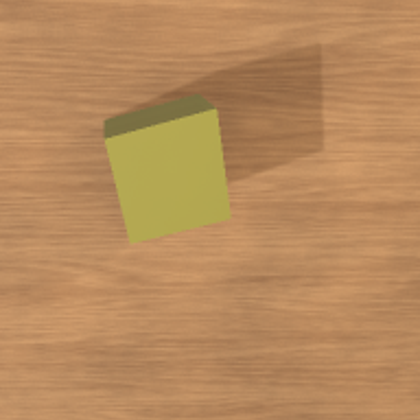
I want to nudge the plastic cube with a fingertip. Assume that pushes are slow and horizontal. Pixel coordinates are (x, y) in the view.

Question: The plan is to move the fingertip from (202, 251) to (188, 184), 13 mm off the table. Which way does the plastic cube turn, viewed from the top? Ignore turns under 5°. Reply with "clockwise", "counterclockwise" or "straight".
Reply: counterclockwise

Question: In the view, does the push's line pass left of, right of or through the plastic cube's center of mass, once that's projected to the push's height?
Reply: Right of it

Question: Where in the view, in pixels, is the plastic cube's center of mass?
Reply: (164, 167)
